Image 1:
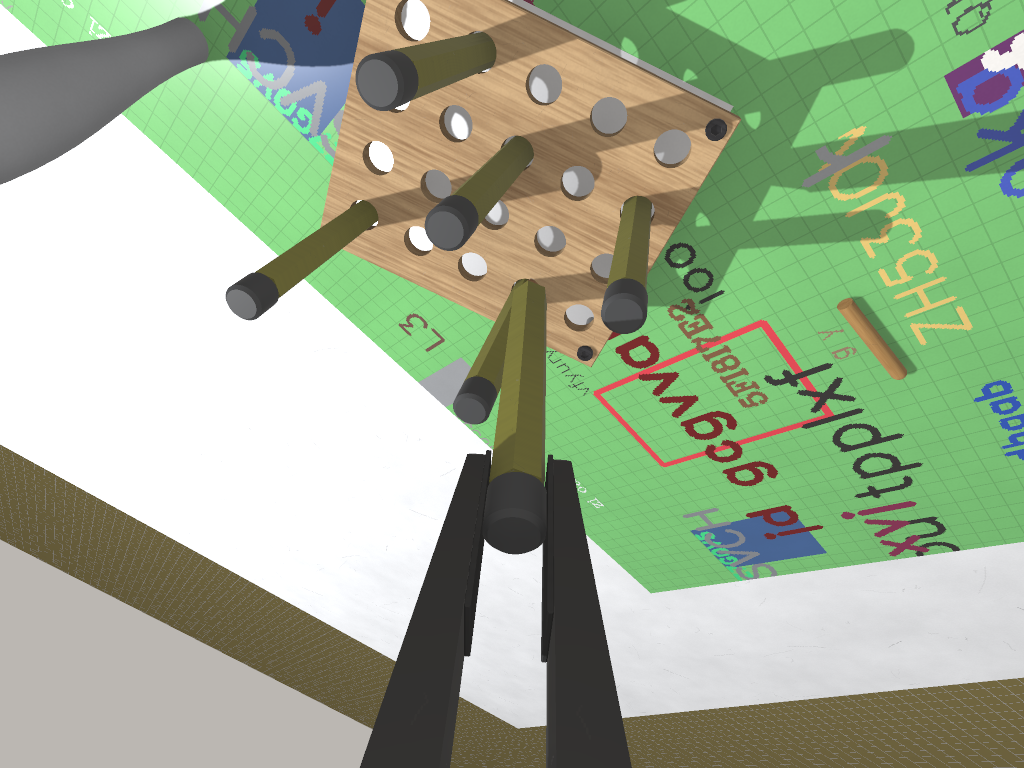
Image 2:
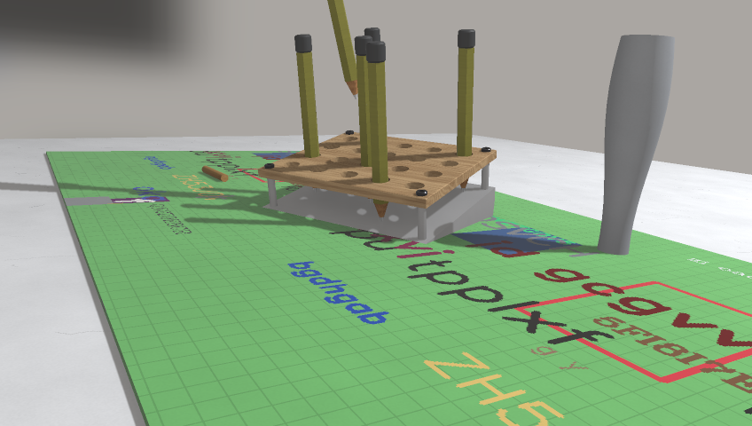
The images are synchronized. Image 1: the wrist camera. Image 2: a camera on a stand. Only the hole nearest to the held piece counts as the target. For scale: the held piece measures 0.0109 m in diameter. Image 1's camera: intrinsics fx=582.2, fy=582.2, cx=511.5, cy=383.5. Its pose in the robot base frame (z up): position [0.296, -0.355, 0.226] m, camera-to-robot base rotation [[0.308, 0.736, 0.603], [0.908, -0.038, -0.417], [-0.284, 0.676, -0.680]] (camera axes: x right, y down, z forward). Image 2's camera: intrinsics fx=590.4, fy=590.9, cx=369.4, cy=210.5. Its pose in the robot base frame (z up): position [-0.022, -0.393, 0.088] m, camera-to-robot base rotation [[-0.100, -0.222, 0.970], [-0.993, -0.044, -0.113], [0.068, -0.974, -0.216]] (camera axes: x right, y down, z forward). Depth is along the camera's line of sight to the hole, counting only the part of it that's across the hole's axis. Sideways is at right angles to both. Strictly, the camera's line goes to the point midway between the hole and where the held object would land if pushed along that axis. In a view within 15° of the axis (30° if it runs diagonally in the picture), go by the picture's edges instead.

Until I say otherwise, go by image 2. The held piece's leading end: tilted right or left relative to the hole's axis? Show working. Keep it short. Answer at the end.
Leading end at (356, 99)
50 mm back along its center line: (340, 23)
If it were straight, that would be at (352, 22)
The difference has a component of 12.3 px left
At about 1.54 px/mm, that's 12.3 / 1.54 = 8.0 mm
Its tail end leans asin(8.0 / 50) = 9° that way, so its leading end points right
Answer: Right
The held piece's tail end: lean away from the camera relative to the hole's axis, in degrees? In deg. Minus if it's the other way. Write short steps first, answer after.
If it were straight, the held piece would be seen about 79° from end-on
It's seen about 80° from end-on
Its tail end leans 80 - 79 = 1° farther from the camera, so its leading end points closer to the camera
Answer: 1
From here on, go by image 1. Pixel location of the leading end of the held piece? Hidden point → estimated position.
(531, 279)
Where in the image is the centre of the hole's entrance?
(550, 241)
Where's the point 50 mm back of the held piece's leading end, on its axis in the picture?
(526, 359)
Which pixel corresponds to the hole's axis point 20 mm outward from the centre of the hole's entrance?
(540, 261)
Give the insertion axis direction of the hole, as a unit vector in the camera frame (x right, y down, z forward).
[0.21, -0.54, 0.81]
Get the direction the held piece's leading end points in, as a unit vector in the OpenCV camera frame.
[0.06, -0.54, 0.84]
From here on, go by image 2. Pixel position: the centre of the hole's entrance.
(358, 150)
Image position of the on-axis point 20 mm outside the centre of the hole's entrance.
(357, 122)
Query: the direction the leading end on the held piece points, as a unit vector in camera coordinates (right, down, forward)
[0.20, 0.91, 0.35]
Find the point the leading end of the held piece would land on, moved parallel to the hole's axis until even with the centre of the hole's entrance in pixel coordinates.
(358, 150)
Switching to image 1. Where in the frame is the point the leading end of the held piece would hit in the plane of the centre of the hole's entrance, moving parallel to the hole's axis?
(549, 240)
